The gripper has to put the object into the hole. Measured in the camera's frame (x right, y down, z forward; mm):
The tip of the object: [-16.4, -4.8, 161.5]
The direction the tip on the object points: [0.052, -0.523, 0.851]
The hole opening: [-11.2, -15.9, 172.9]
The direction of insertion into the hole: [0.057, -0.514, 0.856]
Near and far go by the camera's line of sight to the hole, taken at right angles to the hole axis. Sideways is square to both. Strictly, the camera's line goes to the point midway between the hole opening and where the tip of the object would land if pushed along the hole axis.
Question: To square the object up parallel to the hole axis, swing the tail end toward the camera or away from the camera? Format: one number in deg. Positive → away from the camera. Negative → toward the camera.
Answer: -1

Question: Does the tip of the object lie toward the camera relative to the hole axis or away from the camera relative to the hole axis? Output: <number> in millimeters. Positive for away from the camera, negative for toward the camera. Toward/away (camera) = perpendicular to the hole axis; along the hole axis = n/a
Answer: 4.6

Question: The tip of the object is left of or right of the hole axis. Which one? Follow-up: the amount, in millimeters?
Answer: left, 3.2 mm
